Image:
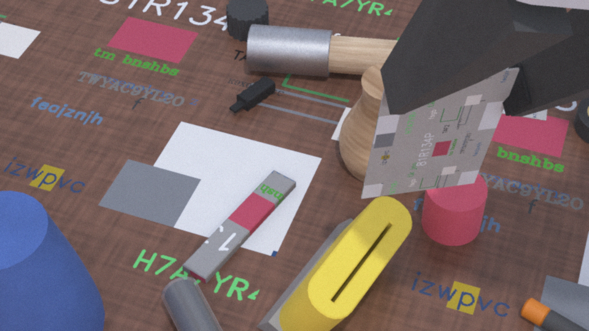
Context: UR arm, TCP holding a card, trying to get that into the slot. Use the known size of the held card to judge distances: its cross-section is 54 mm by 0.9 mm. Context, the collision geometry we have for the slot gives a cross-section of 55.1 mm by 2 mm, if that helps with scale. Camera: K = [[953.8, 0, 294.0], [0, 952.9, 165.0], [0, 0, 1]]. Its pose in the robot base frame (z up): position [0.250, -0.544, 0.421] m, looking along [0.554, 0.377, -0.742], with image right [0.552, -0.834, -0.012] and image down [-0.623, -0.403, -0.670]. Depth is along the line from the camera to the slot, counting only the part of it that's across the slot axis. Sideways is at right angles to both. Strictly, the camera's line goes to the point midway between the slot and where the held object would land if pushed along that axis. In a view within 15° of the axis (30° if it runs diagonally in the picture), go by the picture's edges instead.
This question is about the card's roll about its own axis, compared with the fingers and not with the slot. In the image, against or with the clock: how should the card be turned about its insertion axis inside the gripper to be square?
against the clock
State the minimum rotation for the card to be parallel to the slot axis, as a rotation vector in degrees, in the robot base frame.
[16, 6, 3]
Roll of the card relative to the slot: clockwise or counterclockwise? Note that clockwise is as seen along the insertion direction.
clockwise
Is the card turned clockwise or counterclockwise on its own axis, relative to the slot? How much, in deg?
clockwise, 44°
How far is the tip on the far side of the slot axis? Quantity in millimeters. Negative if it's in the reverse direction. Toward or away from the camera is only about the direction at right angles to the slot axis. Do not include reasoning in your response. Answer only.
24.4
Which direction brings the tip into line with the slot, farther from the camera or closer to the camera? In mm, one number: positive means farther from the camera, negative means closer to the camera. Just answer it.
-24.4
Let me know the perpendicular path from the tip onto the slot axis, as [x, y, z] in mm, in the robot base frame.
[-25.1, -2.8, -1.3]
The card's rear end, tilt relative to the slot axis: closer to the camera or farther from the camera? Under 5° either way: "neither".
closer
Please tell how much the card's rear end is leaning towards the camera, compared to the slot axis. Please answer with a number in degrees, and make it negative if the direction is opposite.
9
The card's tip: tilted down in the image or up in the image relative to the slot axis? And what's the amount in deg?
down, 15°
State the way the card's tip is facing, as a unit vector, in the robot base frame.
[0.11, 0.14, -0.98]
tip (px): [417, 190]
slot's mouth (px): [363, 260]
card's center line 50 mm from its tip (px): [436, 129]
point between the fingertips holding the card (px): [451, 95]
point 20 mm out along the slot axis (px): [380, 245]
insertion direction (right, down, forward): [-0.33, 0.44, 0.83]
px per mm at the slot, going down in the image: 2.1
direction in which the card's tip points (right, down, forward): [-0.05, 0.54, 0.84]
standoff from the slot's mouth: 37.4 mm
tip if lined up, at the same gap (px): [396, 230]
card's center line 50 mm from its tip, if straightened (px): [470, 140]
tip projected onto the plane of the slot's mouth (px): [384, 222]
